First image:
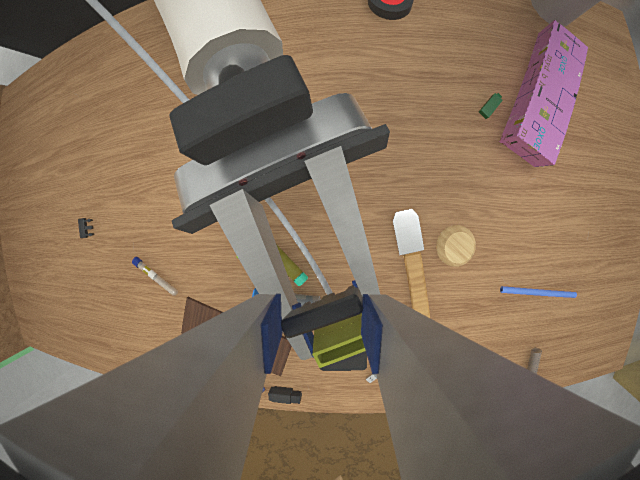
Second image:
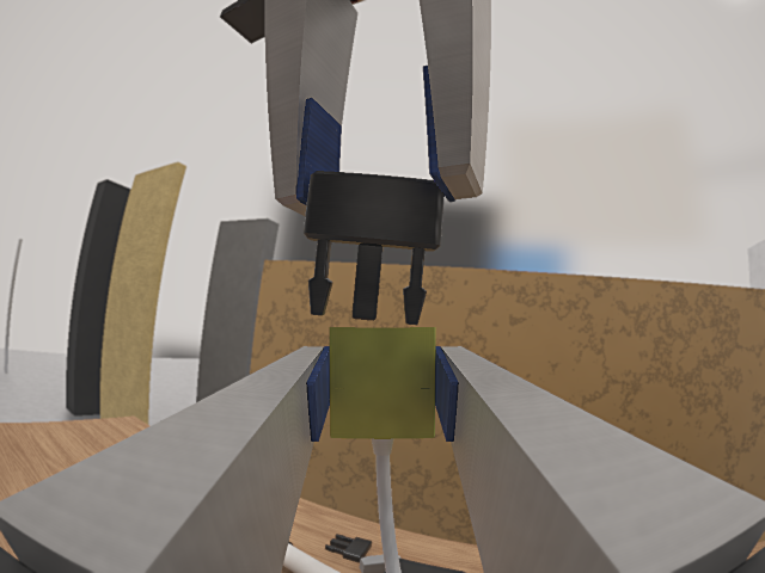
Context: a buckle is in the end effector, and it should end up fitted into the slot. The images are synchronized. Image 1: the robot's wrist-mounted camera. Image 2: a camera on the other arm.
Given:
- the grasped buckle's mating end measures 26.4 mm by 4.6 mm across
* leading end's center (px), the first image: (330, 298)
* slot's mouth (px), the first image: (344, 350)
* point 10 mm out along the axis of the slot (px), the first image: (346, 360)
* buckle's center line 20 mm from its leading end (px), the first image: (324, 309)
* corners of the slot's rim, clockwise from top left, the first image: (316, 355), (369, 335), (373, 344), (321, 364)
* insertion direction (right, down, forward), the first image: [0.01, -0.11, 0.99]
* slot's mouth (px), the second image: (382, 327)
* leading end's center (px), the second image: (364, 319)
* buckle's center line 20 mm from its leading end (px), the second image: (372, 230)
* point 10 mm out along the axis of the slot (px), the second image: (382, 294)
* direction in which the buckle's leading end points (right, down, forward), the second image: [-0.09, 1.00, 0.01]
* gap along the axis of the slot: 0.16 cm
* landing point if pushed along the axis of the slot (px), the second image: (364, 326)
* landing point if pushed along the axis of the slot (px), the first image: (330, 297)
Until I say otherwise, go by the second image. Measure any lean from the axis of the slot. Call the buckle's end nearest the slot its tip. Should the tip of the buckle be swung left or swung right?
It should be swung right.
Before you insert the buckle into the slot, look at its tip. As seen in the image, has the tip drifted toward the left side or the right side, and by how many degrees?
The left side, 5 degrees
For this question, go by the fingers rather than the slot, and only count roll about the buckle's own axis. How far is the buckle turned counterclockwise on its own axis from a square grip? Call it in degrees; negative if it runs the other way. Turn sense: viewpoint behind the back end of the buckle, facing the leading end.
22
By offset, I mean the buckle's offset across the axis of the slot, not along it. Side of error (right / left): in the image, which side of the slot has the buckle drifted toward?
Left
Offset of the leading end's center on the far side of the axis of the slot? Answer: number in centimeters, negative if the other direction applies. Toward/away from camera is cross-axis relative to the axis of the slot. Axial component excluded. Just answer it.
-2.76
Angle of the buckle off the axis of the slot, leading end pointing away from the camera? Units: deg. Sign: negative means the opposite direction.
8
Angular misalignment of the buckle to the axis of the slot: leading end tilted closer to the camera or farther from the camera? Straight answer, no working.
farther
